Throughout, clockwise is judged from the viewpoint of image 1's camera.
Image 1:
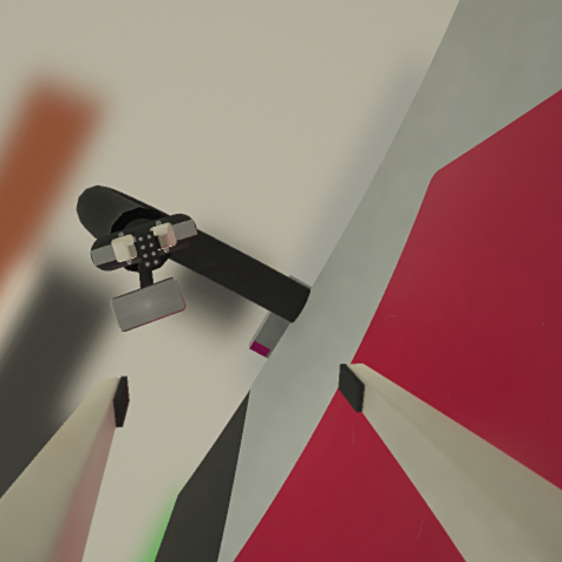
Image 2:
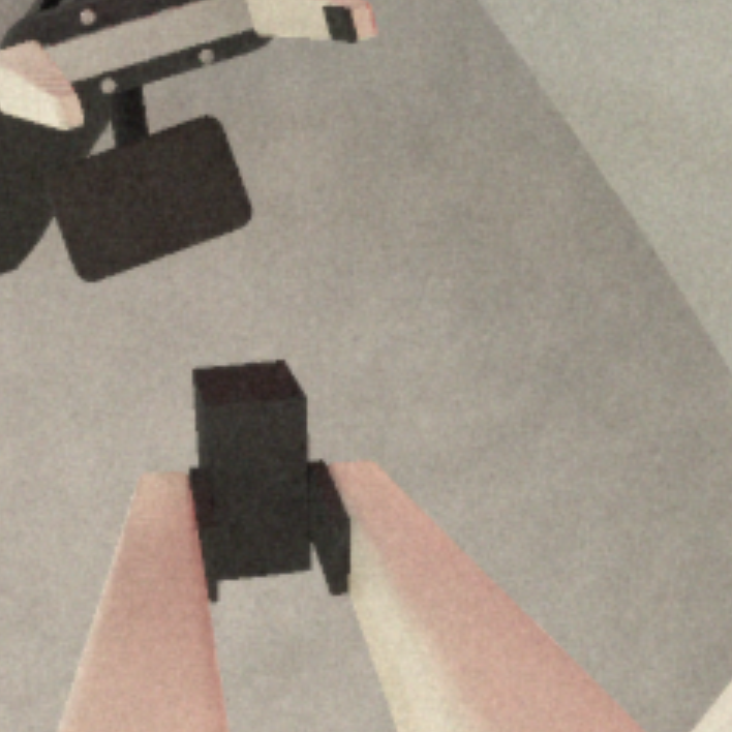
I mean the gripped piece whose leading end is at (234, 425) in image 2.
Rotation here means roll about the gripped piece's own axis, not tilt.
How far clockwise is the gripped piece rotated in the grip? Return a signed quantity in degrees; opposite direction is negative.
2
